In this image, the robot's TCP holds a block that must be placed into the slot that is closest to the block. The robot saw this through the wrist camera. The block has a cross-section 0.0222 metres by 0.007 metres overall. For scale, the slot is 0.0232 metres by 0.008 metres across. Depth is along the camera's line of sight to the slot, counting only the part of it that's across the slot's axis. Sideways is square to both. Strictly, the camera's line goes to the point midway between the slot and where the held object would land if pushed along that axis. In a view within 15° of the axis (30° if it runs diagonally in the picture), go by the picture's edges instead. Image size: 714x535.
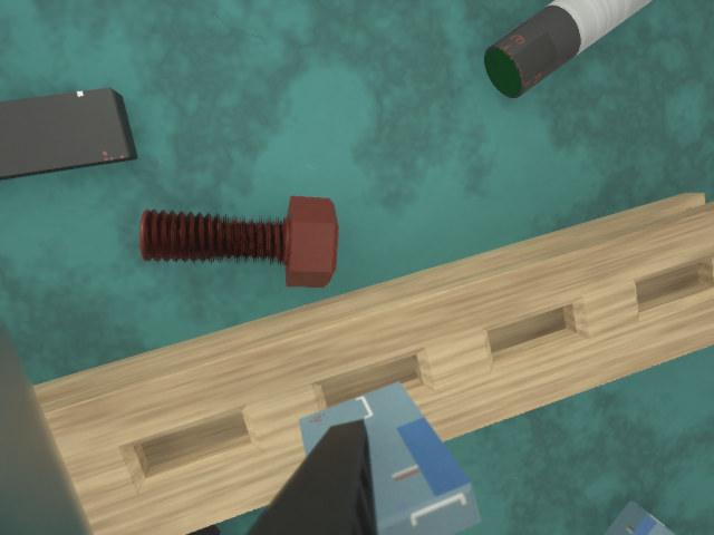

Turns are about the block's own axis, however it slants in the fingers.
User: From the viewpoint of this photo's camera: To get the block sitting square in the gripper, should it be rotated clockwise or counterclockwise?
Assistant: Clockwise
